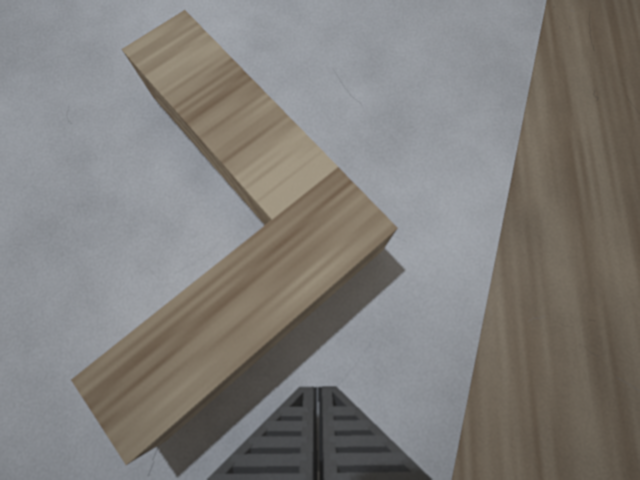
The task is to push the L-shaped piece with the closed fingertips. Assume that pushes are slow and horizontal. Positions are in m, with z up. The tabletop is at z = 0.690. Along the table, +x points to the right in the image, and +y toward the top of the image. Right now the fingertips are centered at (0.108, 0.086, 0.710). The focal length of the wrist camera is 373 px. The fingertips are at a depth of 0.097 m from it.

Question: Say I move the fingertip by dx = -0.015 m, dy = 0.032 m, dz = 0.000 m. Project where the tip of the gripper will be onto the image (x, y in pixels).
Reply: (266, 276)

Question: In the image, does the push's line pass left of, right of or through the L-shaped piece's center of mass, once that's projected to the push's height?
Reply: Through it

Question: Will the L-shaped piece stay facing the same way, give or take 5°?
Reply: Yes
